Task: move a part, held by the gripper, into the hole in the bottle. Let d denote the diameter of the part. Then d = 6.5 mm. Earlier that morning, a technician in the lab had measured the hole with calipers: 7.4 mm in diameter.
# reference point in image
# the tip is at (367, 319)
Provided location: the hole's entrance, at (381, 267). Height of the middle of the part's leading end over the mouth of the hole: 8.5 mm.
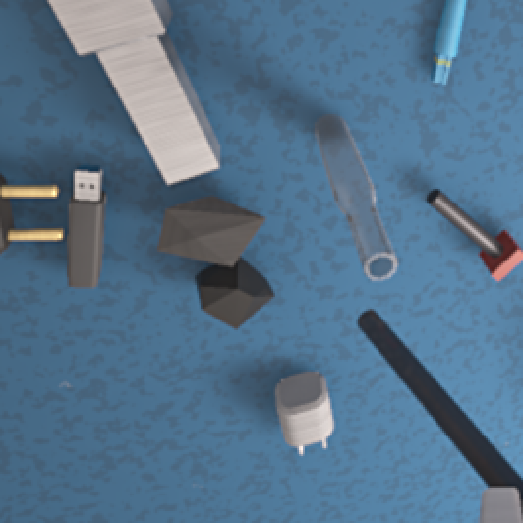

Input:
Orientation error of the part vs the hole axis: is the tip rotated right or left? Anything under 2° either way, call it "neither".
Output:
left
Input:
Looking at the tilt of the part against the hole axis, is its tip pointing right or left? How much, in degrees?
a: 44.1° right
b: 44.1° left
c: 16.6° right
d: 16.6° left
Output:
d
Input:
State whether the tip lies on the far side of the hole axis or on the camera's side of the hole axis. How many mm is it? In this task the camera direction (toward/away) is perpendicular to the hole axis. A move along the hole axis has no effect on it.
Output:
far side, 9.1 mm
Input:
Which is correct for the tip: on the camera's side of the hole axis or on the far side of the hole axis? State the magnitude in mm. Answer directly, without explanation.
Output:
far side, 9.1 mm
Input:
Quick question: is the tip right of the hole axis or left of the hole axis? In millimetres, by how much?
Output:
left, 8.2 mm
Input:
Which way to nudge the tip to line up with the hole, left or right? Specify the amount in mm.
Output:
right, 8.2 mm
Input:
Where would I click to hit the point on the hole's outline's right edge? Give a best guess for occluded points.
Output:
(393, 262)
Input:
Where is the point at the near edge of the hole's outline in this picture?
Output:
(378, 257)
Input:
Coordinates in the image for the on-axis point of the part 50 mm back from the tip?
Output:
(474, 445)
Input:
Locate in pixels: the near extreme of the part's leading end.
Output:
(364, 311)
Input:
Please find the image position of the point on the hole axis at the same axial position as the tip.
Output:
(387, 284)
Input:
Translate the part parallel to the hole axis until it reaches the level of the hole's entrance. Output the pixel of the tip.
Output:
(361, 300)
